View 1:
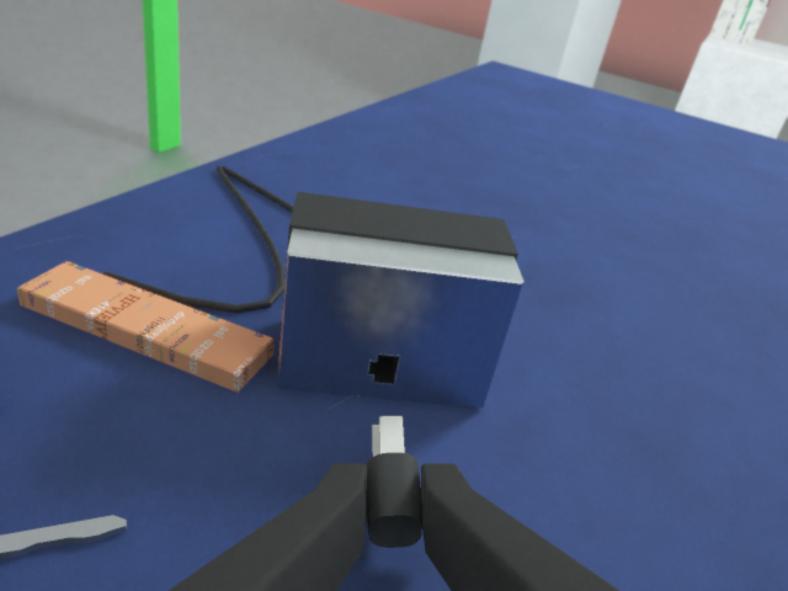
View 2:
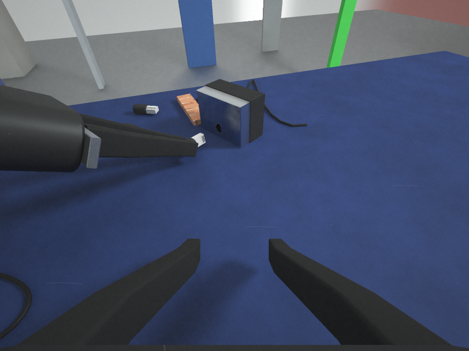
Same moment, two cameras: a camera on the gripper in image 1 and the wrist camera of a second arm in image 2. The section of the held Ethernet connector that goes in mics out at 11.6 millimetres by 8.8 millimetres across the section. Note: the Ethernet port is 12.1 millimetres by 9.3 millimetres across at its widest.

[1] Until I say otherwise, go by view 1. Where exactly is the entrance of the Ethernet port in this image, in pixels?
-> (386, 369)

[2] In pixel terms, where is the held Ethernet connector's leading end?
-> (391, 429)

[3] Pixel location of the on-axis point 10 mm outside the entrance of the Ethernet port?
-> (386, 389)

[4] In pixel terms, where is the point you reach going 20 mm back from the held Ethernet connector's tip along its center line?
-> (393, 482)

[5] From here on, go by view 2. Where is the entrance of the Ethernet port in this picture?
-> (218, 128)

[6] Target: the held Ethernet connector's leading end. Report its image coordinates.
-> (202, 137)

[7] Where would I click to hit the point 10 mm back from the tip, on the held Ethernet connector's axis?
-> (196, 141)

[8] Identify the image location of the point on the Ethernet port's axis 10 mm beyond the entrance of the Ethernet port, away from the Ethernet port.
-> (213, 131)

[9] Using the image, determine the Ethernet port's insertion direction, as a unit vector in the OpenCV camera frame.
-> [0.68, -0.51, 0.53]

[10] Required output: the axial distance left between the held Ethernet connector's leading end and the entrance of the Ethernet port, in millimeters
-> 28

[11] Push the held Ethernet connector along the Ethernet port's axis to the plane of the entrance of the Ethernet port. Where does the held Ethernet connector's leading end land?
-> (219, 128)

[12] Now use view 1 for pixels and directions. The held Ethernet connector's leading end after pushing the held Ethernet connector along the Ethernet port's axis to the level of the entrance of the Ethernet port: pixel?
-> (388, 369)

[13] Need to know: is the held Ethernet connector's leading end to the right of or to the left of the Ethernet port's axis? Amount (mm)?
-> 1 mm right

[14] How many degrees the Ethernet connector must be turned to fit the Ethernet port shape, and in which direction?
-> 9° clockwise

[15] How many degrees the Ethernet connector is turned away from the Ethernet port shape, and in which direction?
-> 9° counterclockwise

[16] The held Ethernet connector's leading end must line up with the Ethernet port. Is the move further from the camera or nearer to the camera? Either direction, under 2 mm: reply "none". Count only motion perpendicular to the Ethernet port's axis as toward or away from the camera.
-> none

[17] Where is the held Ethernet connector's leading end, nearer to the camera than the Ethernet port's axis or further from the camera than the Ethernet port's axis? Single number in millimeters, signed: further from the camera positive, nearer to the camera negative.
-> 0
